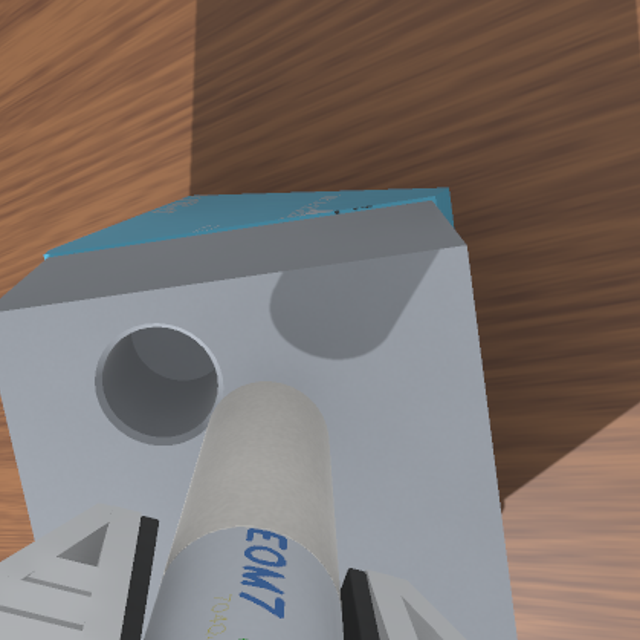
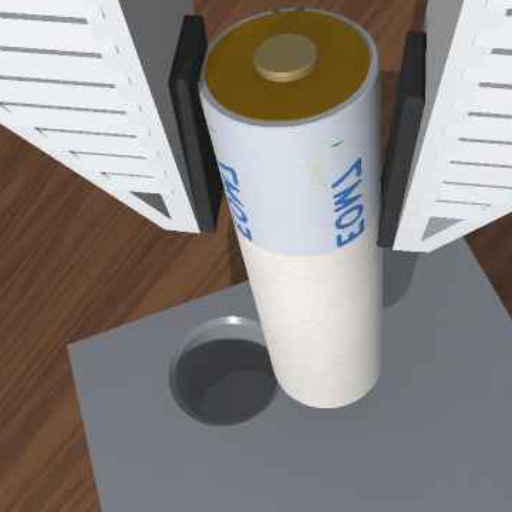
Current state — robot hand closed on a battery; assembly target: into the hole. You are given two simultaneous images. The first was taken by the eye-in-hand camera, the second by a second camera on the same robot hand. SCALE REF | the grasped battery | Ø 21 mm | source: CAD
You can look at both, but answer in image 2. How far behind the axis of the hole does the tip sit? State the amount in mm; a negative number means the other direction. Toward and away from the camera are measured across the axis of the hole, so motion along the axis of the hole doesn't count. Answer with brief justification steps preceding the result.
Image 2: tip at [327, 357], hole at [226, 369]
Image 1: tip at [267, 440], hole at [158, 385]
Let g be the gap along the axis, d the offset away from image 2's camera, and s the offset to the right in image 2
s ≈ 19.6 mm
In image 2 it looks -5.8 mm out along the axis: 0.43 g + 0.89 d - 0.14 s = -5.8
In image 1 it looks 1.3 mm out along the axis: 0.45 g - 0.79 d - 0.41 s = 1.3
Solving: g = 8.0 mm, d = -7.3 mm
=> -7.3
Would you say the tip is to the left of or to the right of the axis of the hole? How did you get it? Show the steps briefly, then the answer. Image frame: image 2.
Tip at [327, 357], hole at [226, 369]
Gap along the axis ≈ 8.0 mm
Pushed straight in, it lands at [329, 374]
Its miss has a component of 98.4 px to the right
Scale that way ≈ 5.01 px/mm
Offset = 98.4 / 5.01 = 19.6 mm
=> Right
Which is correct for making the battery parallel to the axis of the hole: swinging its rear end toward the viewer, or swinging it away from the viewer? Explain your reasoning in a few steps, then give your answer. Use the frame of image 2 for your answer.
If it were straight, the battery would be seen about 24° from end-on
It's seen about 29° from end-on
Its rear end leans 29 - 24 = 5° away from the viewer, so its tip points toward the viewer
=> Toward
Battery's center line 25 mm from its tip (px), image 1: [259, 515]
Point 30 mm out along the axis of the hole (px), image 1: [121, 474]
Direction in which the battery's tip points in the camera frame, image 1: [0.08, -0.10, 0.99]
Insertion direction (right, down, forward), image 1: [0.08, -0.18, 0.98]
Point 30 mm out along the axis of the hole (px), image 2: [196, 298]
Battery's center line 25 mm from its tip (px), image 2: [317, 283]
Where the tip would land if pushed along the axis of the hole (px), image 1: [269, 417]
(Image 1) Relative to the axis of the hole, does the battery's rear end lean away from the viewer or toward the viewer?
Toward
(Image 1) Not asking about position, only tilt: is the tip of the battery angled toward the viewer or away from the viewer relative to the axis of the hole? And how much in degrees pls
5° away
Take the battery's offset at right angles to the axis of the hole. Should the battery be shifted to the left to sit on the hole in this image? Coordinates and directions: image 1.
Yes
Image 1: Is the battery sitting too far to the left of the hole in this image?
No
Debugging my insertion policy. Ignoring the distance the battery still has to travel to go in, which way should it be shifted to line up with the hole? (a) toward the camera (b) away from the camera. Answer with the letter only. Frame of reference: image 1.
a
